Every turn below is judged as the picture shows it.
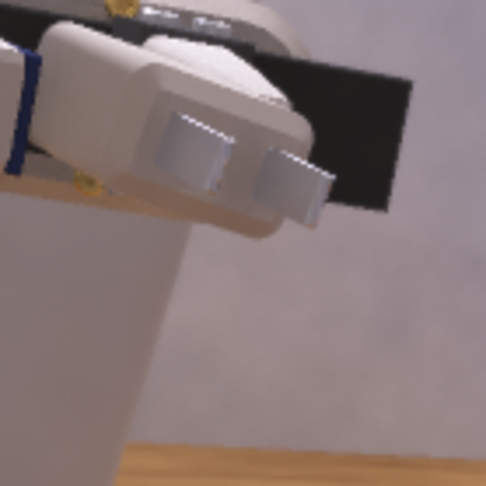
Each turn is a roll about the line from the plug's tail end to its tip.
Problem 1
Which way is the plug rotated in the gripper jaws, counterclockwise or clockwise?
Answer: clockwise
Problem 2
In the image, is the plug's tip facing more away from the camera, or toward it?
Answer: toward
